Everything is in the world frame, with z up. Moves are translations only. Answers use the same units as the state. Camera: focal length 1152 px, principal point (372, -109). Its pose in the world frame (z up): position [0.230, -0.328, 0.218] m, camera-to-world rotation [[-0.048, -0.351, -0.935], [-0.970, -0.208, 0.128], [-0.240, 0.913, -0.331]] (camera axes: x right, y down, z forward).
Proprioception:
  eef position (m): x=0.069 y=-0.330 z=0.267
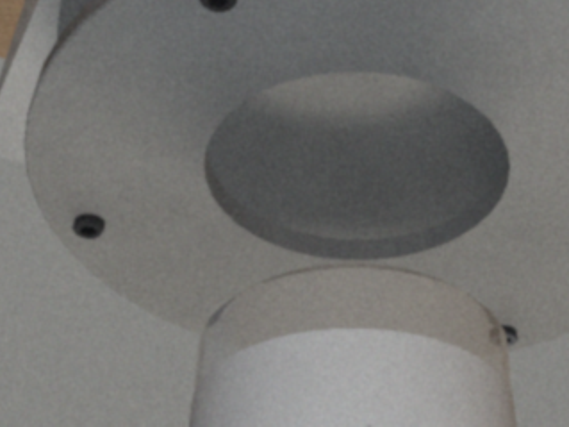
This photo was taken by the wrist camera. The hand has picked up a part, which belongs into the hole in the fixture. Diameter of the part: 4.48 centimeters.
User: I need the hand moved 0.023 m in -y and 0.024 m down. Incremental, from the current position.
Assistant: x=0.000 y=-0.023 z=-0.024
